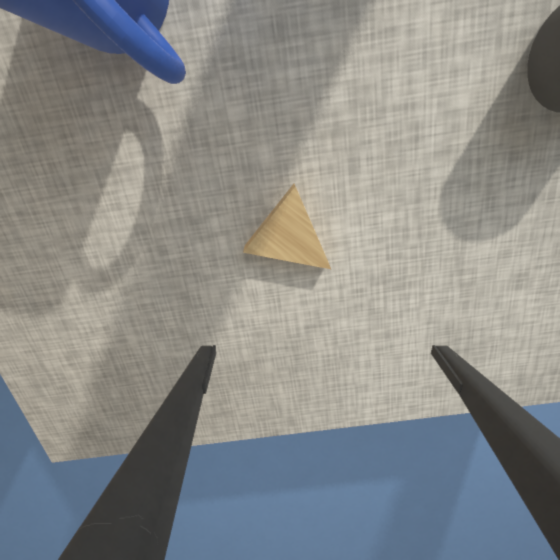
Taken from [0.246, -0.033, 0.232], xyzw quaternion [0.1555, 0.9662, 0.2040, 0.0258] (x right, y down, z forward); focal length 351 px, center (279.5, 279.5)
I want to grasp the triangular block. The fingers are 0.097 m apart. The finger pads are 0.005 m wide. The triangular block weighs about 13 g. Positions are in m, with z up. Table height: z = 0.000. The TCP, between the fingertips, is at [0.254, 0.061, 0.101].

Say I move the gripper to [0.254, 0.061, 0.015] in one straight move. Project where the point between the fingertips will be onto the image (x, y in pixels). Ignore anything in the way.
[307, 275]

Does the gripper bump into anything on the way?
No
